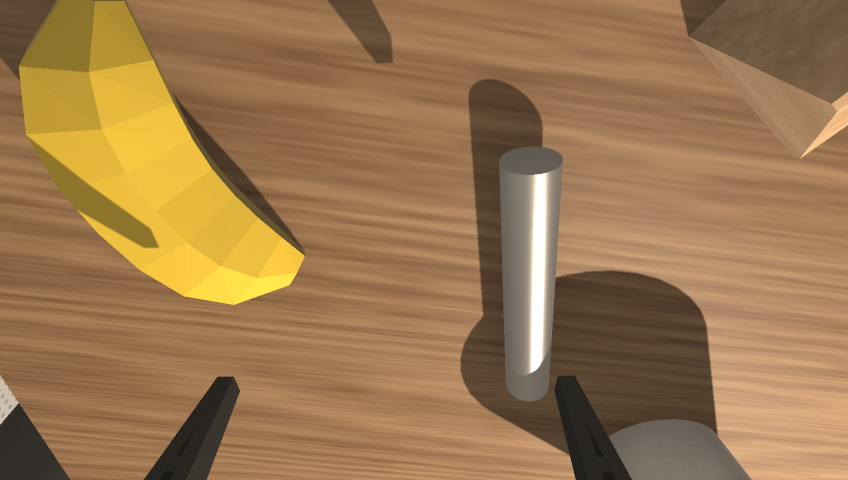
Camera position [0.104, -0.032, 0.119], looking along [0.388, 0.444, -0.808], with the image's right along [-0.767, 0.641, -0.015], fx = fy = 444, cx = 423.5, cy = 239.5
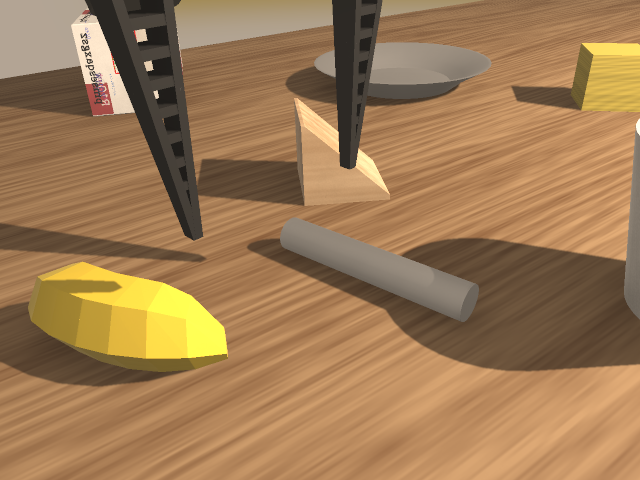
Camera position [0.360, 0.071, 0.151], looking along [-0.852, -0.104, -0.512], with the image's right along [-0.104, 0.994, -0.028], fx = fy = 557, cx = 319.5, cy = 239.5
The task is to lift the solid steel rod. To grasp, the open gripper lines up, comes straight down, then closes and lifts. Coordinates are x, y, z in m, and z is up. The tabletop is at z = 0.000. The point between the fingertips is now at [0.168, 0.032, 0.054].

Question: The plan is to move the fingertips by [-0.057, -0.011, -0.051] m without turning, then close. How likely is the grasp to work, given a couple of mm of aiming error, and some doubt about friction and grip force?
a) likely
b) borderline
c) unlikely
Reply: c
